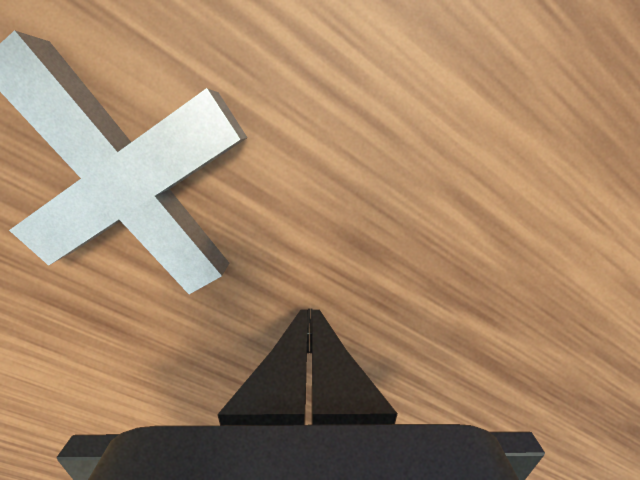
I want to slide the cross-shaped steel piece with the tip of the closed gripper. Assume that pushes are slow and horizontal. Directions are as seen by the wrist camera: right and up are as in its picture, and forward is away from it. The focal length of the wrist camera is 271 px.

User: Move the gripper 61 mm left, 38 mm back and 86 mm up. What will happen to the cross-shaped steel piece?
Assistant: It slides, and turns counterclockwise by about 40° (seen from above).

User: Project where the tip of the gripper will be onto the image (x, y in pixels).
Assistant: [116, 85]

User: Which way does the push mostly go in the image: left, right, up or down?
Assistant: up

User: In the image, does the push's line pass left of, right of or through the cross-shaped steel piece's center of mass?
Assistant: Right of it
